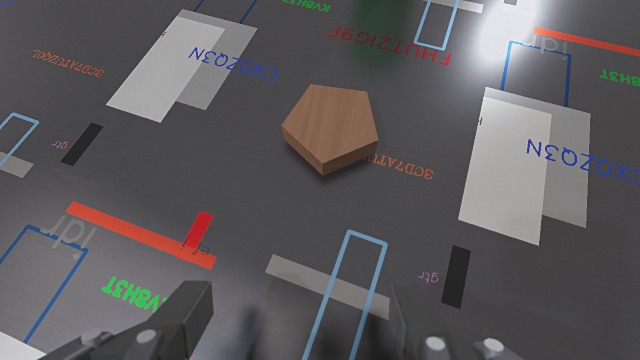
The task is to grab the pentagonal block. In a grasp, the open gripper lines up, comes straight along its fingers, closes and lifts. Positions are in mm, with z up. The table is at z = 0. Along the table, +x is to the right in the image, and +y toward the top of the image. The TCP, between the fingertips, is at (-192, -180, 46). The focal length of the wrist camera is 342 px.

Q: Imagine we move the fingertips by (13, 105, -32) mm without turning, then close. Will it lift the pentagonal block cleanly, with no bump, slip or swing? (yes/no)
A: yes

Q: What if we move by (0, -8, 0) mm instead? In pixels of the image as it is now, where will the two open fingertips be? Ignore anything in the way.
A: (209, 321) and (391, 325)
